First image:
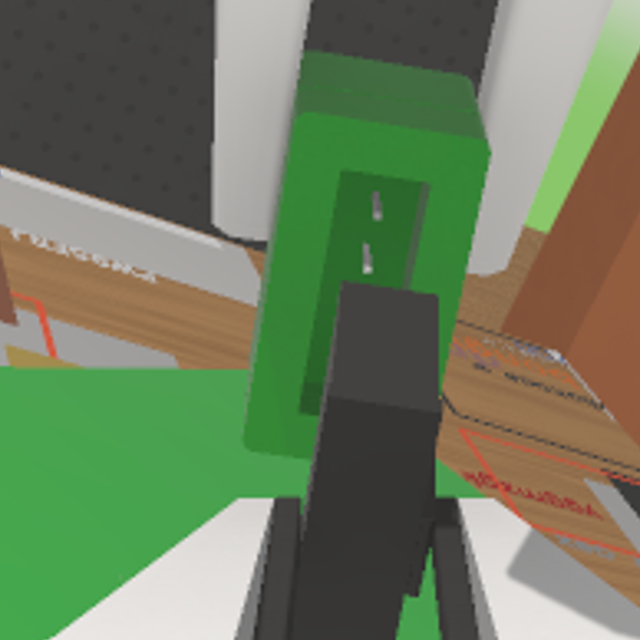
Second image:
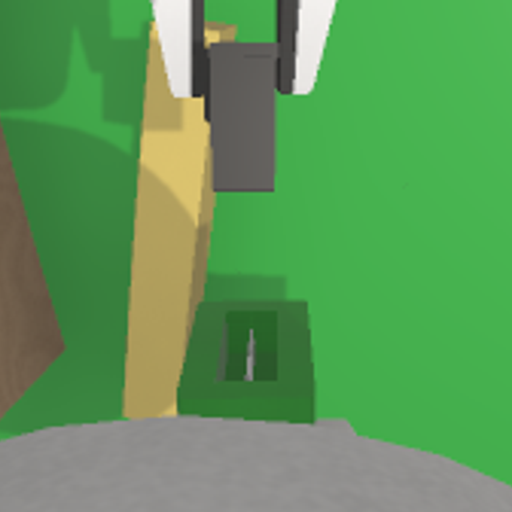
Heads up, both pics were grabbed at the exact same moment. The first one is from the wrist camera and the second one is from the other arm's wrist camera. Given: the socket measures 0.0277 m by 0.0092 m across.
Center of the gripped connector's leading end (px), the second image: [244, 182]
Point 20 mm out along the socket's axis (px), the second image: [244, 223]
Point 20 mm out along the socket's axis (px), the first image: [367, 384]
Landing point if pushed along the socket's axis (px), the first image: [360, 301]
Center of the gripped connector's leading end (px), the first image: [366, 415]
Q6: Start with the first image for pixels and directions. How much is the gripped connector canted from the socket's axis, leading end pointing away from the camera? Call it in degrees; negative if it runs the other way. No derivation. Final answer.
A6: -6.3
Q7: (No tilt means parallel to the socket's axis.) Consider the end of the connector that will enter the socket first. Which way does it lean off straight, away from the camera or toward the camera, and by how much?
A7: Toward the camera, 6.3°
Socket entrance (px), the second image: [249, 342]
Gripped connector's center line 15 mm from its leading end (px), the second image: [245, 83]
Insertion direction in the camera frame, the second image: [0.05, 0.87, 0.50]
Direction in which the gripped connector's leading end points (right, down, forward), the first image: [0.04, -0.50, 0.86]
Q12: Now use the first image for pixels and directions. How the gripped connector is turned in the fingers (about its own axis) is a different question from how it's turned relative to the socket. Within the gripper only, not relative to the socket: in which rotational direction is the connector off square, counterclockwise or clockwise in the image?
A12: Clockwise
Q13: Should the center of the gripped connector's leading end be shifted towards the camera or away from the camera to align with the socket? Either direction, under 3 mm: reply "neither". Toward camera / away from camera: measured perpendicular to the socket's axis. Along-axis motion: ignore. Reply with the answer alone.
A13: neither
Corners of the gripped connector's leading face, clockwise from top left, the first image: [341, 278], [438, 293], [389, 540], [300, 527]
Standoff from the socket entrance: 26 mm
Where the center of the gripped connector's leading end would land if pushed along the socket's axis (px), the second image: [250, 342]
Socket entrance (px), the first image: [362, 301]
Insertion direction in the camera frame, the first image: [-0.02, -0.40, 0.91]
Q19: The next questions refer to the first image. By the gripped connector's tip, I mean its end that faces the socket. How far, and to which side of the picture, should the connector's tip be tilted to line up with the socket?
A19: 3.8° to the left
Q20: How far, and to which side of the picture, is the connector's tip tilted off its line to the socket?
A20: 3.8° to the right
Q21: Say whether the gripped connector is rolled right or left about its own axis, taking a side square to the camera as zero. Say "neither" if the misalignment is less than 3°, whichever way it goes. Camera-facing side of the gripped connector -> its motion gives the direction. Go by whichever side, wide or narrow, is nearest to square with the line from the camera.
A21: Right
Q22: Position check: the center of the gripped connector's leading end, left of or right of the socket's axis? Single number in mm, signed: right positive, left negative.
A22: 0
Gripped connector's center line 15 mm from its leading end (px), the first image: [360, 513]
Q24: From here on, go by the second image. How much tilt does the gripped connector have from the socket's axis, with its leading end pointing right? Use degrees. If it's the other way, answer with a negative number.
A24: -2.6
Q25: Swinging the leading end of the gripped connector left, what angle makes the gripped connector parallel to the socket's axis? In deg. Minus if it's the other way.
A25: -2.6
